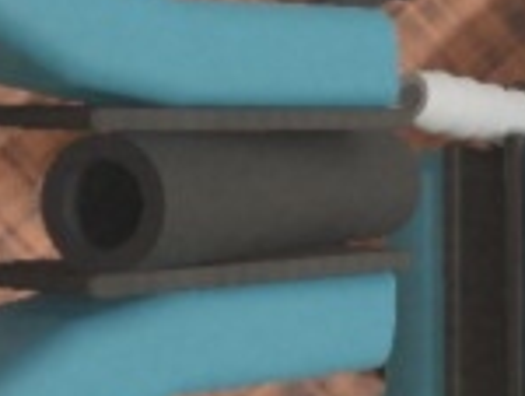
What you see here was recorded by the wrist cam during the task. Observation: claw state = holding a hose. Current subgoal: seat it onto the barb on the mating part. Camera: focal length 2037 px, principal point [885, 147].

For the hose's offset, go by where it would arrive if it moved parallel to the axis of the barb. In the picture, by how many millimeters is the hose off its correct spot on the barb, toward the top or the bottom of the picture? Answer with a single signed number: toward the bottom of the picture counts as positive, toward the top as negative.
+6.3 mm

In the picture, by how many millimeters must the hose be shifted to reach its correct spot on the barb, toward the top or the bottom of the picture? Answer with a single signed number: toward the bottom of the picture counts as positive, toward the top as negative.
-6.3 mm

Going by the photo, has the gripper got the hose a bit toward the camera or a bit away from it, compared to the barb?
A bit toward the camera, 3.8 mm.

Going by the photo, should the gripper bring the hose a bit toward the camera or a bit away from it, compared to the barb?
A bit away from the camera, 3.8 mm.

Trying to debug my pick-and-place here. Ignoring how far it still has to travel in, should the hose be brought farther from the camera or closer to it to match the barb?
Farther

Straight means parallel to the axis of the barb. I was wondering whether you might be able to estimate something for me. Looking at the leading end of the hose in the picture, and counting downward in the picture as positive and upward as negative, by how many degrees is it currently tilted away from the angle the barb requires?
-6°

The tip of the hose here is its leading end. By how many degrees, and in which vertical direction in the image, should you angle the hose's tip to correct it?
6° down

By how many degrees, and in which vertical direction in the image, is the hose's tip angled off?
6° up

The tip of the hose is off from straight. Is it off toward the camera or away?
away

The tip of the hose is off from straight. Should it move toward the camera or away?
toward

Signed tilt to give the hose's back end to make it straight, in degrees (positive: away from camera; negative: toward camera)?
+12°
